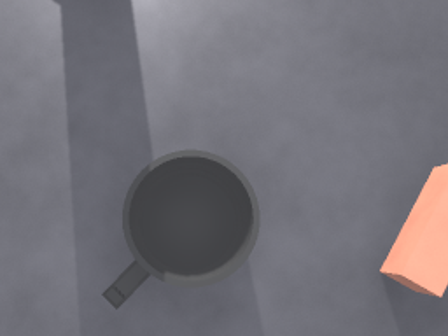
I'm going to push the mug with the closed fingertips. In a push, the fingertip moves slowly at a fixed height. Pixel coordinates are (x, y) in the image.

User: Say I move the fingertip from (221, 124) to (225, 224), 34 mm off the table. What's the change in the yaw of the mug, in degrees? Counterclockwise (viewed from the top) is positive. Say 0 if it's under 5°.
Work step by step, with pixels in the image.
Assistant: In the image, it goes mostly down.
The center of mass is at (182, 228).
The push's line passes right of the center of mass.
Pushing down, right of the center of mass, turns it clockwise.
Answer: -47
